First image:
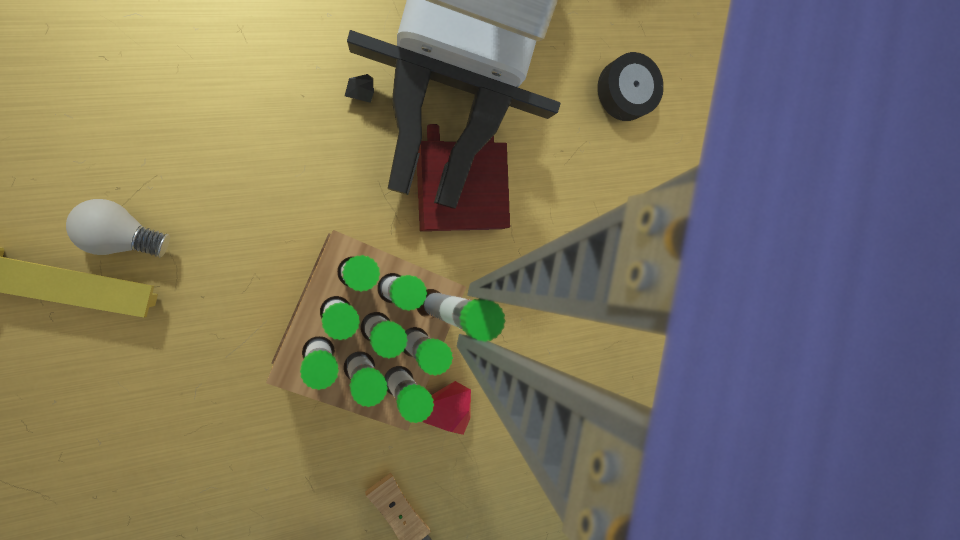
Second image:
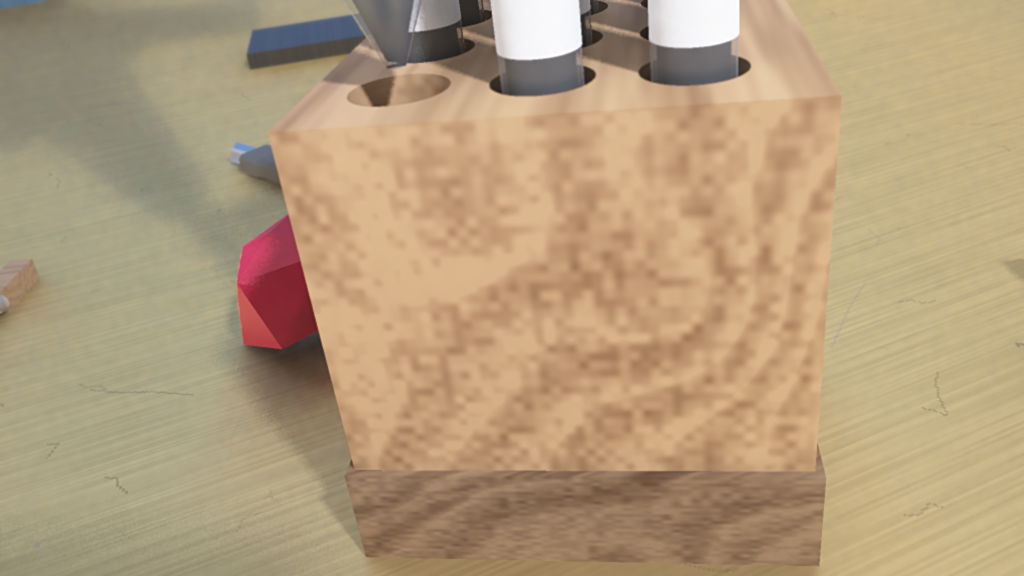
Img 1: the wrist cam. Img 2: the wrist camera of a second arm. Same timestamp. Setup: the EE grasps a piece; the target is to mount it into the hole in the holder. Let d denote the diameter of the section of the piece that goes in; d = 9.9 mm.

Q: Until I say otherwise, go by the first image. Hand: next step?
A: It's lined up and straight, so guide it straight in.
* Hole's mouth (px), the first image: (430, 303)
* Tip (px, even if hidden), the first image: (431, 303)
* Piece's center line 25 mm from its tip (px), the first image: (444, 307)
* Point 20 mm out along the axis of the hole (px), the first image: (440, 307)
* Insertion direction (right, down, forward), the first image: [-0.29, -0.01, 0.96]
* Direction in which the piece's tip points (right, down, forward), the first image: [-0.29, -0.01, 0.96]
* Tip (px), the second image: (396, 66)
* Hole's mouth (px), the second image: (398, 89)
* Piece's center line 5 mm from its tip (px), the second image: (389, 24)
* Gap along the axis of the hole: 3 mm
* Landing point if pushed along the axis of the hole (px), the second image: (400, 89)
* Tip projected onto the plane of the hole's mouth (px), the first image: (430, 302)
